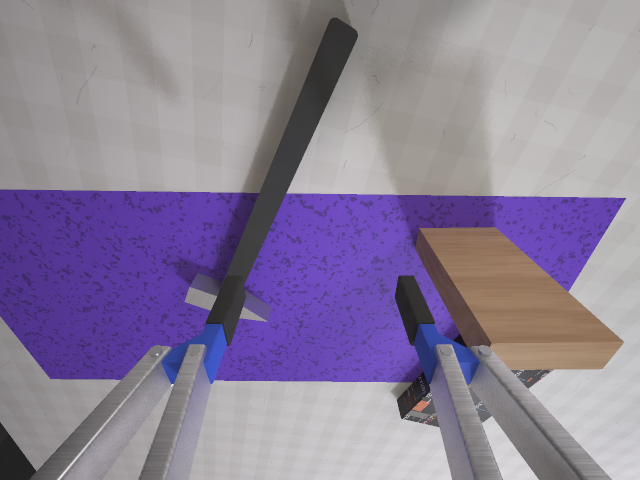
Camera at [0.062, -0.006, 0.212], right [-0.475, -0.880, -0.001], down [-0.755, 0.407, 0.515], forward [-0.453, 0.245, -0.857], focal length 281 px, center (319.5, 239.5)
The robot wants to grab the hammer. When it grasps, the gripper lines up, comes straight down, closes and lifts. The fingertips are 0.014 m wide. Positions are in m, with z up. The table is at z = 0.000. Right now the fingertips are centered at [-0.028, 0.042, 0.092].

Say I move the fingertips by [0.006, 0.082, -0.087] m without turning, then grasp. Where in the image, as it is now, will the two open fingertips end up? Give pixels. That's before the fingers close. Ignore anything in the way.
[188, 251] and [283, 251]

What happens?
It's held firmly, and lifts cleanly.
